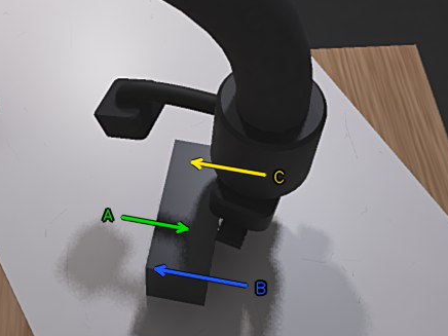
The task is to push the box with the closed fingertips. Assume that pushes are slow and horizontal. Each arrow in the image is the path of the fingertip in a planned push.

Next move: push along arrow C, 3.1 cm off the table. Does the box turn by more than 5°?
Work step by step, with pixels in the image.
The push goes from (264, 174) to (192, 162).
In the image, it goes mostly left.
The center of mass is at (189, 220).
The push's line passes above the center of mass.
Pushing left, above the center of mass, turns it counterclockwise.
Answer: Yes.
